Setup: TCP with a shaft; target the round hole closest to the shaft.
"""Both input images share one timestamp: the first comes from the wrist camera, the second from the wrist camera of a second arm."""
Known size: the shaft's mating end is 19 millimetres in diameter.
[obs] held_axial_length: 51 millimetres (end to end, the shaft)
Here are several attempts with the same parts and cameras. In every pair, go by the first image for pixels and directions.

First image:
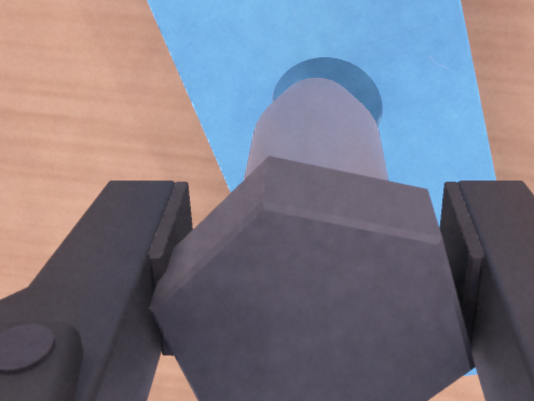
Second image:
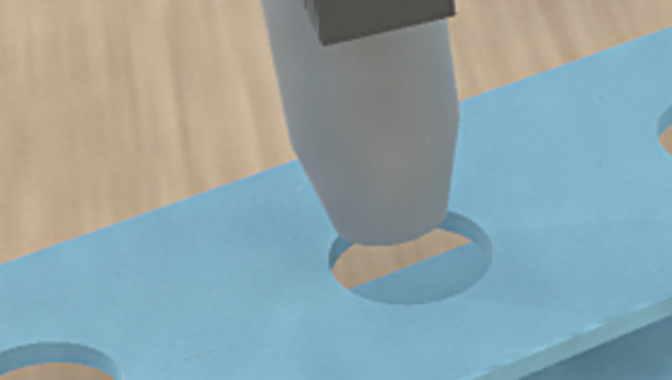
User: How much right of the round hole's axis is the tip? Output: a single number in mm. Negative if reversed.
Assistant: -1.5
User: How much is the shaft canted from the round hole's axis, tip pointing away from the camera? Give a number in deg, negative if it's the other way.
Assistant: +5
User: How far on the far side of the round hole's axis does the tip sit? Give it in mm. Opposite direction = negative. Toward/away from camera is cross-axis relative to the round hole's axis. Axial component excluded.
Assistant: -2.1
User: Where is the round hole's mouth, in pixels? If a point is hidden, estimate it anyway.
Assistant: (326, 109)

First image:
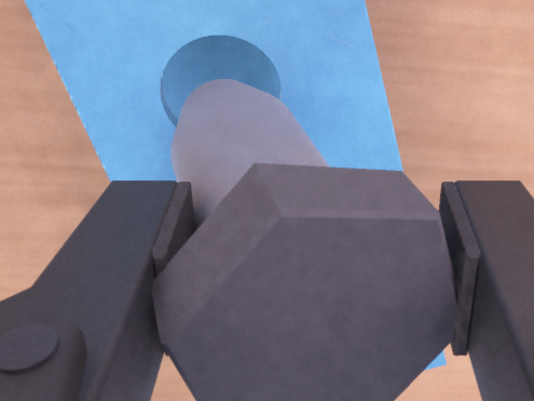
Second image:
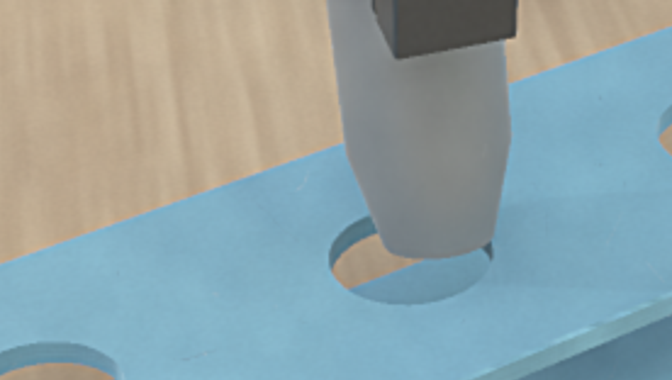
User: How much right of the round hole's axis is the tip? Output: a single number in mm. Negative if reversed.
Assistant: +0.4
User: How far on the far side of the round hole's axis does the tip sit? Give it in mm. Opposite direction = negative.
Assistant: +3.4
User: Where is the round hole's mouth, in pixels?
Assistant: (221, 93)
